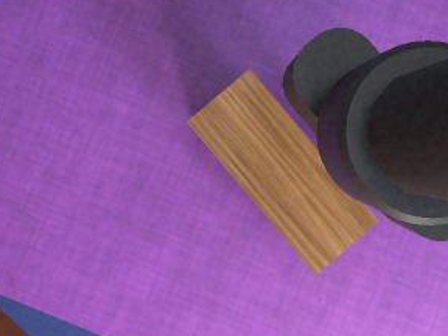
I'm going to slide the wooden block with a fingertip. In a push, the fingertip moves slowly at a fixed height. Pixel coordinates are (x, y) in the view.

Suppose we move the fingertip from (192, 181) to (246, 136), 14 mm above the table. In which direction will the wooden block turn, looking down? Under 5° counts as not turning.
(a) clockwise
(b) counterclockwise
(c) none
a
